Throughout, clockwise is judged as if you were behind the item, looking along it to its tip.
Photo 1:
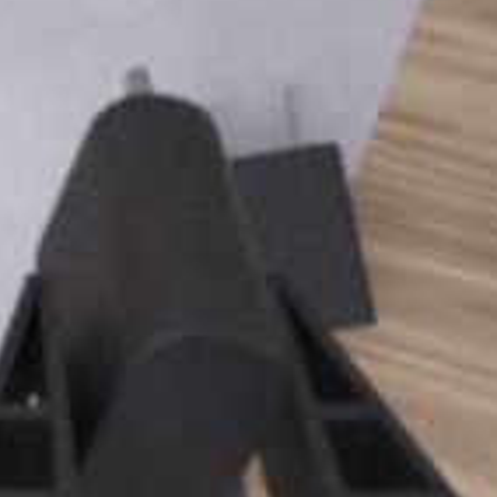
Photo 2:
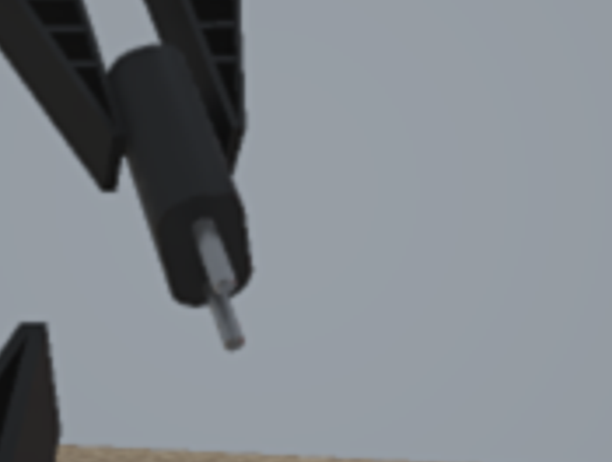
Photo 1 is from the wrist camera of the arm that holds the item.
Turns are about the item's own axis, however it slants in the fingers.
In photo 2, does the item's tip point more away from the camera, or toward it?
Toward
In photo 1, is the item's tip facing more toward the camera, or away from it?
Away
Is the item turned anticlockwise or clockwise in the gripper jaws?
Clockwise
